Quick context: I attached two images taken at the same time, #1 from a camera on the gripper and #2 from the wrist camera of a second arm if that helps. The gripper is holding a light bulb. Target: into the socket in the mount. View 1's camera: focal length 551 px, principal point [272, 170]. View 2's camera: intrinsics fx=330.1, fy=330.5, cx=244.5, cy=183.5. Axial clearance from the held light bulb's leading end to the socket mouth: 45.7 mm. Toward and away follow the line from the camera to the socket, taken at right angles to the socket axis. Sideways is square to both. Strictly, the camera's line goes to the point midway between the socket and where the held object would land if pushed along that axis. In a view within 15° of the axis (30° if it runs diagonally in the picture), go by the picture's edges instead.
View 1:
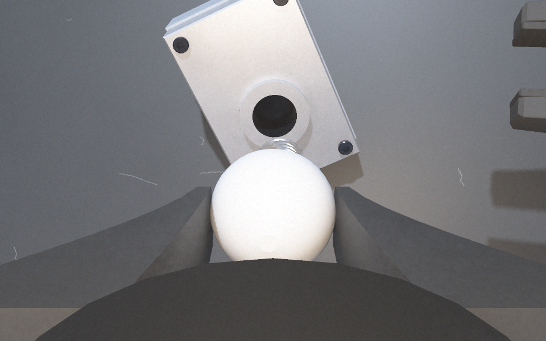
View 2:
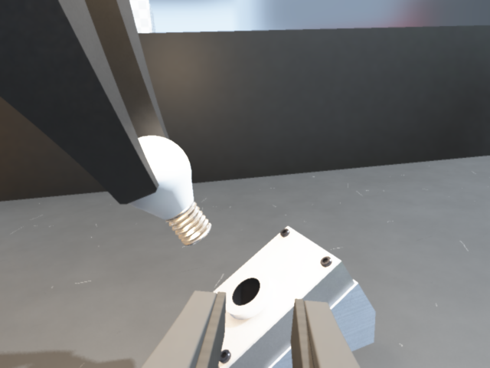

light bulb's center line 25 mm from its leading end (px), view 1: [275, 191]
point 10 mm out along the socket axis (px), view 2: [236, 279]
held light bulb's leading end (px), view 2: [197, 235]
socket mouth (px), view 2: [246, 291]
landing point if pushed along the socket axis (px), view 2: [245, 291]
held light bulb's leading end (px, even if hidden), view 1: [280, 160]
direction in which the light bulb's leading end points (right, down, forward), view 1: [0.07, -0.39, 0.92]
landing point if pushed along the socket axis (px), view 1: [274, 117]
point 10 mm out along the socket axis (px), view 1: [275, 124]
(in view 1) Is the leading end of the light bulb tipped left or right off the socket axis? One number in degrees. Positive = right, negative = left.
6
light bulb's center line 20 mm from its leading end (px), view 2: [175, 203]
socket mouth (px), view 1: [274, 116]
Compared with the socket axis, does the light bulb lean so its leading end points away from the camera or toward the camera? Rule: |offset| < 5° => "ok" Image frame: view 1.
ok
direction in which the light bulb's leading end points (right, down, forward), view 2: [0.51, 0.80, 0.31]
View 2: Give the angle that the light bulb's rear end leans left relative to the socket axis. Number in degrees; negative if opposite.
-4
